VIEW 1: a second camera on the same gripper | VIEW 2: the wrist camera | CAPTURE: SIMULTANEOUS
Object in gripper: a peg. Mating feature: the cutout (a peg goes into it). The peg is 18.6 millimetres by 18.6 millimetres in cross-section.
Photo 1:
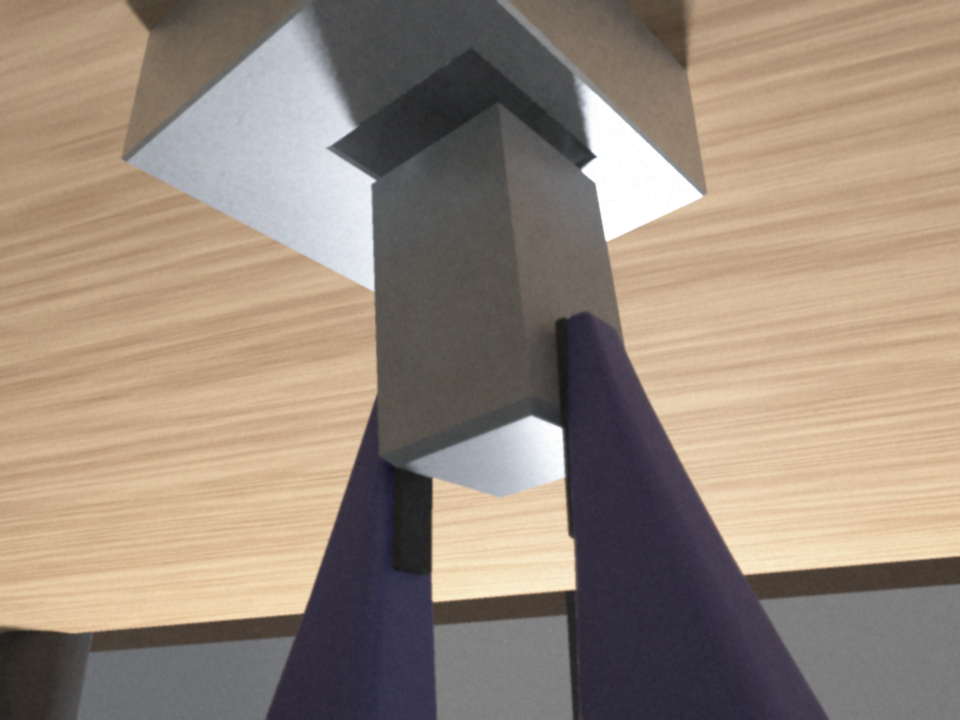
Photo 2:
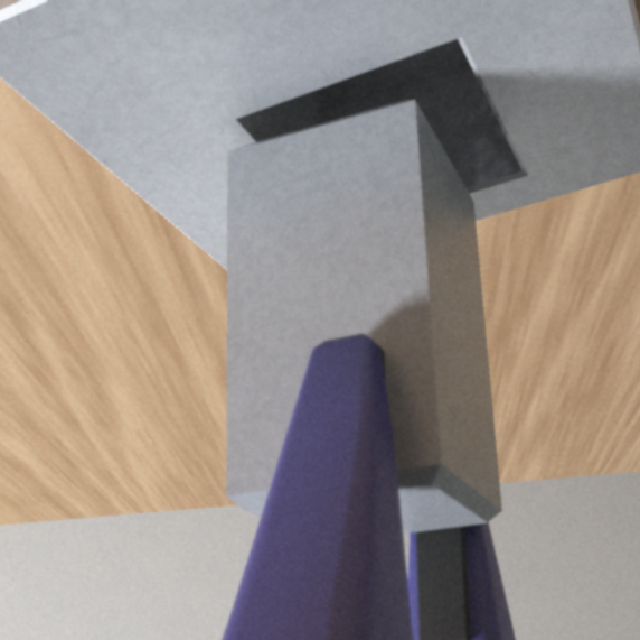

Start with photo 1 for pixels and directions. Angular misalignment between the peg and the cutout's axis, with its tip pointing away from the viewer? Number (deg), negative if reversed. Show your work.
If it were straight, the peg would be seen about 51° from end-on
It's seen about 52° from end-on
Its back end leans 52 - 51 = 1° away from the viewer, so its tip points toward the viewer
Answer: -1
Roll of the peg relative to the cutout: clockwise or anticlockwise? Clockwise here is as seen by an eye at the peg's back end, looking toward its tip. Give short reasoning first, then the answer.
Across its tip, its midline runs from [433, 205] to [540, 141]
Matched to the cutout, that would run from [434, 206] to [539, 140]
So it's rolled about 2° clockwise
Answer: Clockwise
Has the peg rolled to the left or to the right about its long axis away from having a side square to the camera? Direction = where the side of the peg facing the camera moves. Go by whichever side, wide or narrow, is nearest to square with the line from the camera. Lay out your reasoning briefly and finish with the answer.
Across its tip, its midline runs from [433, 205] to [540, 141]
Square to the camera, that would run from [415, 182] to [553, 167]
So it's rolled about 36° to the left
Answer: Left
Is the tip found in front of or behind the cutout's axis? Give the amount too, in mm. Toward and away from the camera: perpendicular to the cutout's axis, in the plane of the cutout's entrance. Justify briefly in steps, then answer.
Photo 1: tip at [484, 175], cutout at [463, 152]
Photo 2: tip at [357, 167], cutout at [391, 149]
Let g be the gap along the axis, d the offset away from photo 1's camera, and s the offset to the right in photo 1
s ≈ 2.4 mm
In photo 1 it looks 2.5 mm out along the axis: 0.76 g + 0.65 d - 0.01 s = 2.5
In photo 2 it looks -3.6 mm across the axis (right is positive): -0.93 d - 0.38 s = -3.6
Solving: g = 0.8 mm, d = 2.9 mm
Answer: Behind, 2.9 mm
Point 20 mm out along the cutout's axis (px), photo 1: [464, 303]
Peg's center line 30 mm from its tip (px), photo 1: [509, 412]
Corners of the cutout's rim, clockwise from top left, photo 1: [330, 148], [470, 50], [593, 156], [457, 230]
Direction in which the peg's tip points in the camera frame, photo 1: [-0.08, -0.89, 0.44]
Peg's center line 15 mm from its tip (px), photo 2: [363, 305]
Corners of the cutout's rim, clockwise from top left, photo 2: [242, 120], [458, 42], [523, 174], [339, 230]
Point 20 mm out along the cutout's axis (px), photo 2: [409, 330]
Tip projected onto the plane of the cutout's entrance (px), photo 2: [356, 160]
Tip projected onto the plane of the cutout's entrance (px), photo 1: [484, 168]
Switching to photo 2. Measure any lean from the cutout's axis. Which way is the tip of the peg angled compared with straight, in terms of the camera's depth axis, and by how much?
Toward the camera, 3°
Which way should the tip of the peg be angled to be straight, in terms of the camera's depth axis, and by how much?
Away from the camera, 3°
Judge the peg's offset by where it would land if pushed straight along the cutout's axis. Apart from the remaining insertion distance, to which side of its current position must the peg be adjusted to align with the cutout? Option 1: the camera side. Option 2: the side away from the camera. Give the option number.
1
